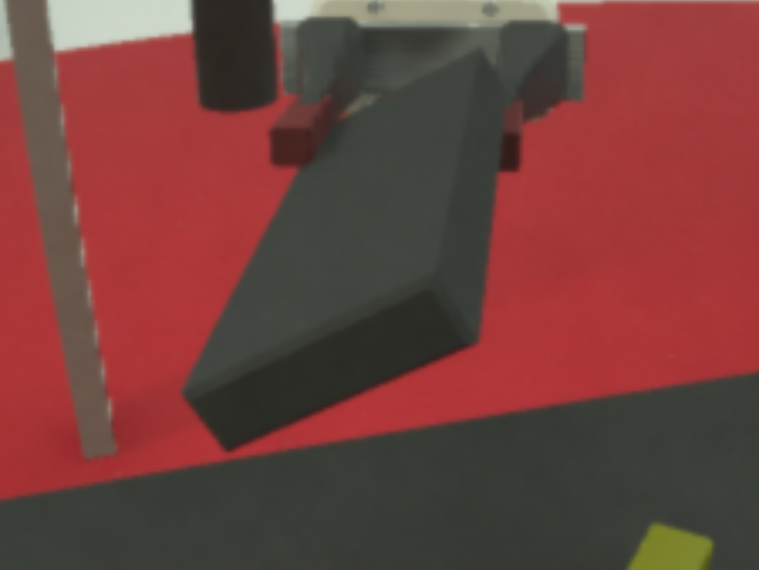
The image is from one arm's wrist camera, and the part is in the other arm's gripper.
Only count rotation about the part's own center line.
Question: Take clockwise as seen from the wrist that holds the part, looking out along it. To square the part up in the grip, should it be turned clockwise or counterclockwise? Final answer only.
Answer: Counterclockwise

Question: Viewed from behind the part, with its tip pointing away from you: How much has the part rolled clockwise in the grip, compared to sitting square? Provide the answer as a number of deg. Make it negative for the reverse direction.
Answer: 29

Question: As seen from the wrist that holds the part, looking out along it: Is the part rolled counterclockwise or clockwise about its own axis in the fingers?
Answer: Clockwise
